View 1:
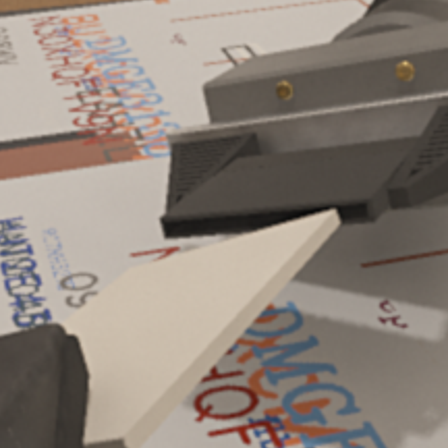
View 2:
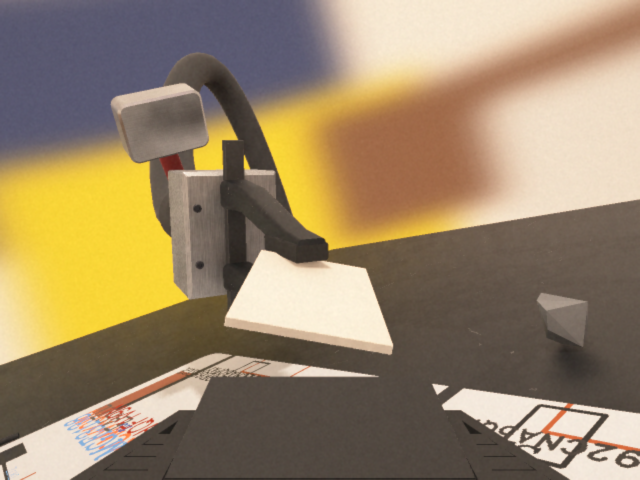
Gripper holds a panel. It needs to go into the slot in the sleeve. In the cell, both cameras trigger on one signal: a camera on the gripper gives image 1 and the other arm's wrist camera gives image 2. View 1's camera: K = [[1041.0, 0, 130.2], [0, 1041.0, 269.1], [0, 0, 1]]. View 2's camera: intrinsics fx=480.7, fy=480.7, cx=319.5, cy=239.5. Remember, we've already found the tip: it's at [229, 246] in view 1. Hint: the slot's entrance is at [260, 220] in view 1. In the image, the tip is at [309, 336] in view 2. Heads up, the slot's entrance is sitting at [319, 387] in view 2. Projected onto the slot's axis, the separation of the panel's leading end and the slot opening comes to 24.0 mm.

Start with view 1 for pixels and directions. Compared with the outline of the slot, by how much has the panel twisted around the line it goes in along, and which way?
Anticlockwise, 10°.
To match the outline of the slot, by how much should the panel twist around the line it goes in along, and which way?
Clockwise, 10°.
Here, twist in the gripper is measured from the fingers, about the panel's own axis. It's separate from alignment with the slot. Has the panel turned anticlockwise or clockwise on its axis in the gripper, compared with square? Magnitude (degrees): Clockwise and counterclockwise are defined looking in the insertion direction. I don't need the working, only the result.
10° anticlockwise
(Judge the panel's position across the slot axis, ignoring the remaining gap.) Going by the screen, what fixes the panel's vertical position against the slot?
Bring it lower
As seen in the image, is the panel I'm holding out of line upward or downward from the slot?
upward
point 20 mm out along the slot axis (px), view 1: [225, 252]
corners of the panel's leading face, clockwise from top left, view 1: [130, 267], [335, 209], [340, 223], [135, 279]
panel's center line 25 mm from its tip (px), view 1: [175, 295]
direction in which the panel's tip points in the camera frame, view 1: [0.46, -0.37, 0.80]
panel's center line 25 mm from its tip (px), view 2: [310, 306]
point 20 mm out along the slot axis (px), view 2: [319, 350]
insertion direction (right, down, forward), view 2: [0.00, 0.20, -0.98]
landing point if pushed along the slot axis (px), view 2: [306, 376]
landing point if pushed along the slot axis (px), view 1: [271, 207]
